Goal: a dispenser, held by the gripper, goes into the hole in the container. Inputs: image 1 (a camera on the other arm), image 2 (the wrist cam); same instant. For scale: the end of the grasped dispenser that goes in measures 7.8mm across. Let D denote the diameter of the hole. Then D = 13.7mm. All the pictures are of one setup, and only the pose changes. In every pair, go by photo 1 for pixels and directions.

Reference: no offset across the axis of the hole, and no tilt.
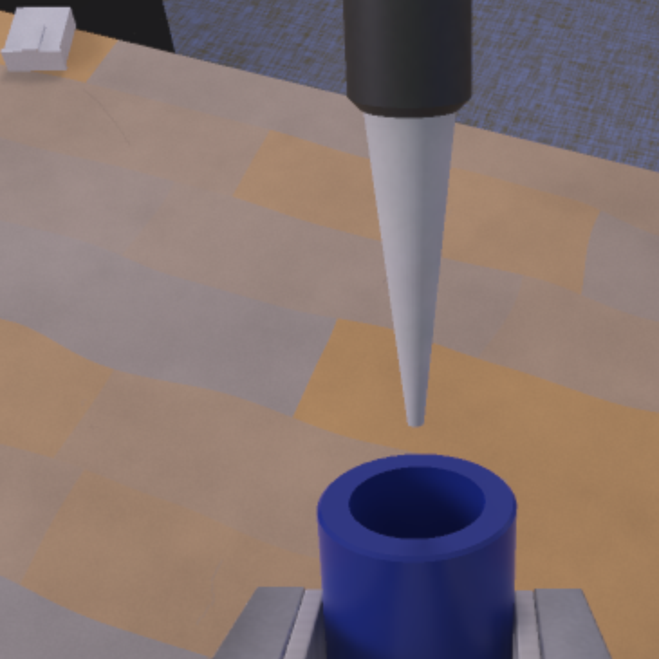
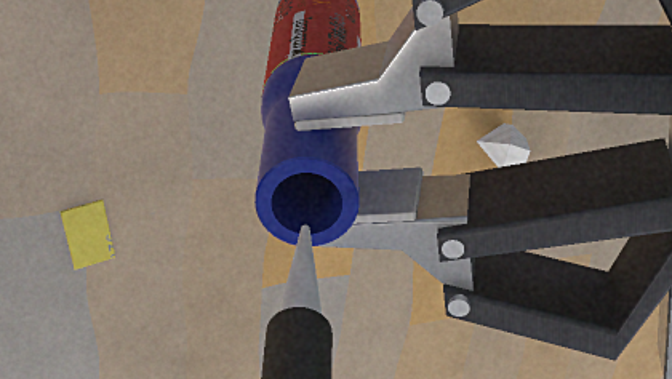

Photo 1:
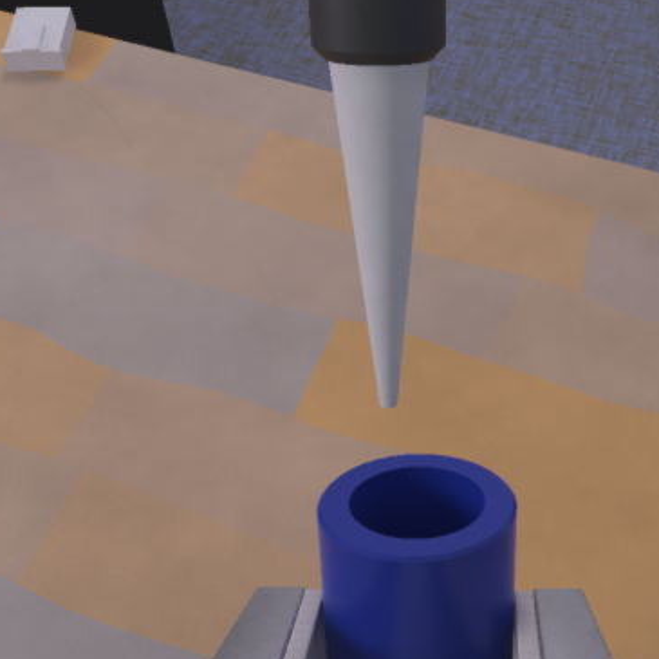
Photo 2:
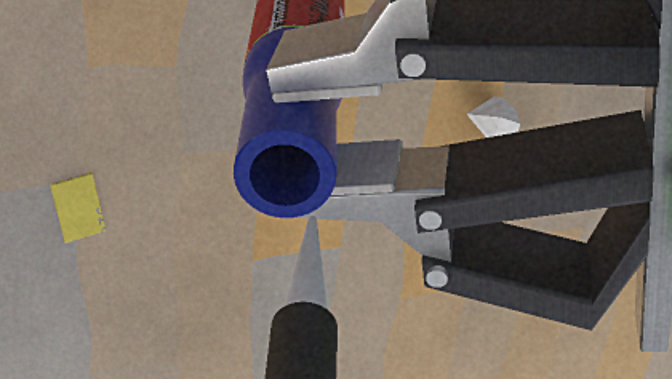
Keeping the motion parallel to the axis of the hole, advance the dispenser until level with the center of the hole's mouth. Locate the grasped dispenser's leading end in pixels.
(392, 531)

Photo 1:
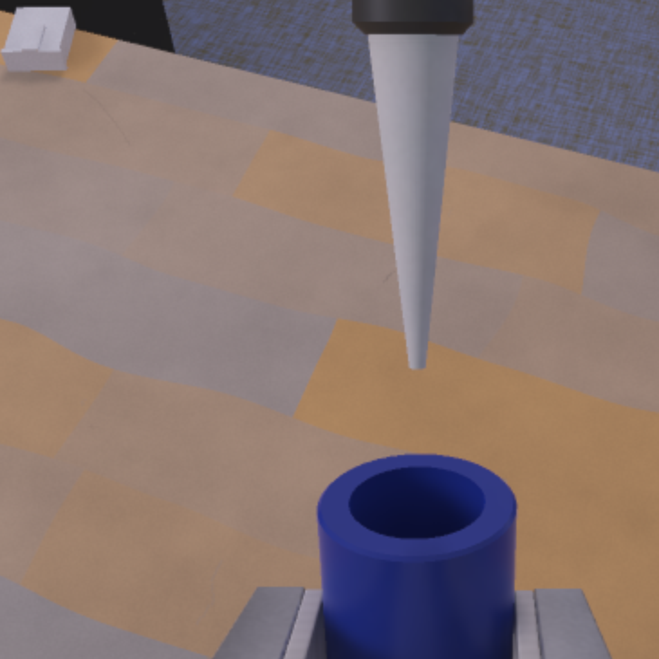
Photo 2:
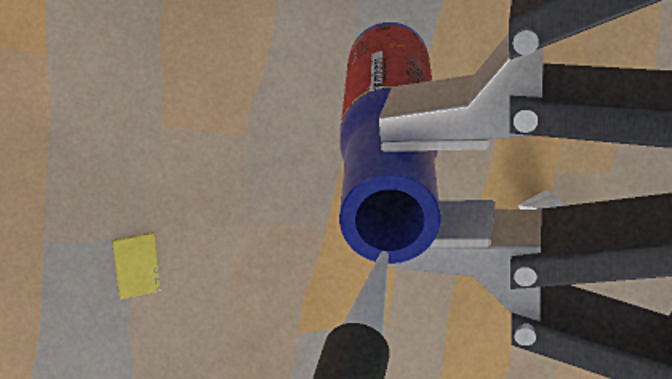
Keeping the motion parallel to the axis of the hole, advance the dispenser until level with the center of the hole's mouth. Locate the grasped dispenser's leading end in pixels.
(419, 495)

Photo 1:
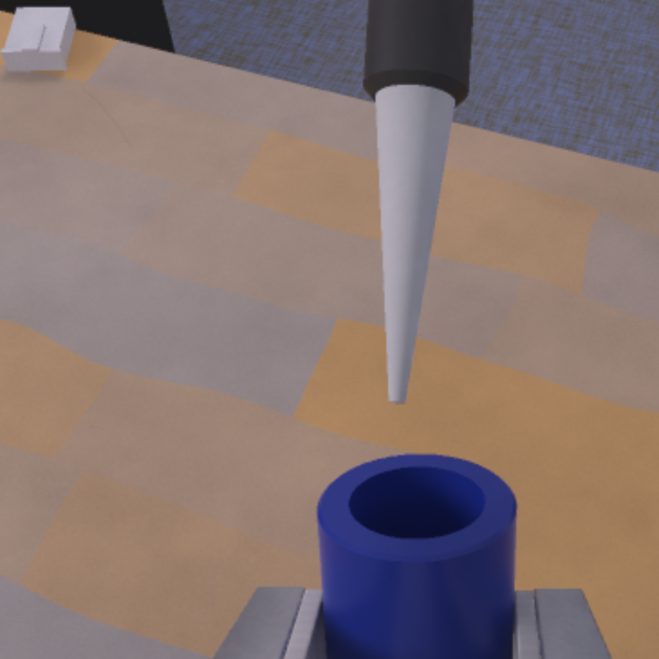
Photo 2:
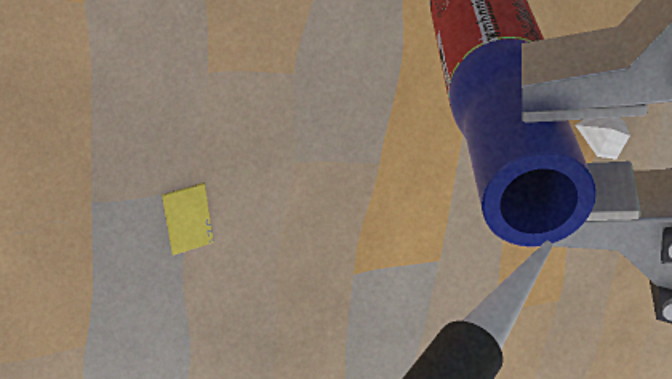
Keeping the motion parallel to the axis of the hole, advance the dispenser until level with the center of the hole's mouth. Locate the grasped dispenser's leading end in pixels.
(399, 499)
